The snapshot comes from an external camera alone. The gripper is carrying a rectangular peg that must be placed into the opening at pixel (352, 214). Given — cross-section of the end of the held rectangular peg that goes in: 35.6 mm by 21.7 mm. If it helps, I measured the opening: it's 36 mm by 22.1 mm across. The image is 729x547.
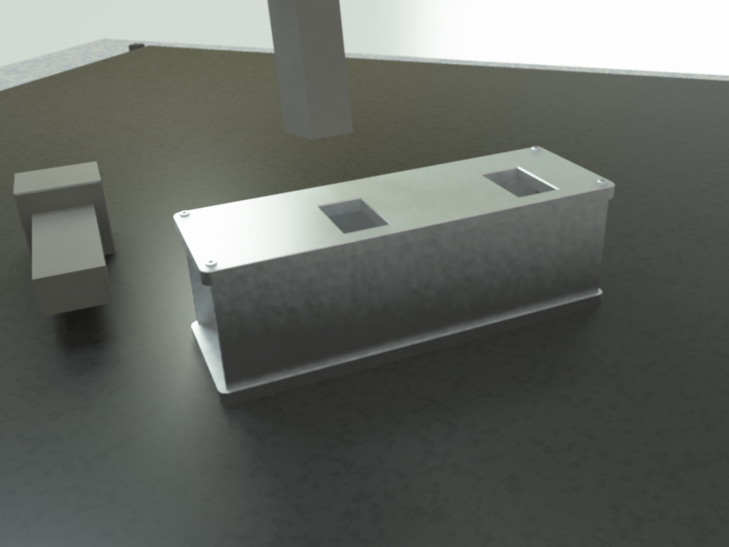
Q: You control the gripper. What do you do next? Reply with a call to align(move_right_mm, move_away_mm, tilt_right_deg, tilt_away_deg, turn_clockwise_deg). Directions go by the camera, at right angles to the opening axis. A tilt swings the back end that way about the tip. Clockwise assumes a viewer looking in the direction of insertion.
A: align(14.3, -40.6, 3, -8, 5)
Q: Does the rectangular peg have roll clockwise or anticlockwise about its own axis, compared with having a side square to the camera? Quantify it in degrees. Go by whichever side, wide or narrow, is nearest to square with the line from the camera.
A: Anticlockwise, 23°
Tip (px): (317, 132)
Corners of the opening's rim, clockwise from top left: (317, 205), (360, 197), (390, 223), (344, 233)
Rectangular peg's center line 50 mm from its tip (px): (305, 27)
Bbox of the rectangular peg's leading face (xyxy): [284, 125, 353, 139]
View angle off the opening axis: 67°
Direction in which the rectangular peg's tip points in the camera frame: [0.10, 0.94, 0.33]
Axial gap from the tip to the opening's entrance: 28.1 mm
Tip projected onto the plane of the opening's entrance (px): (321, 185)
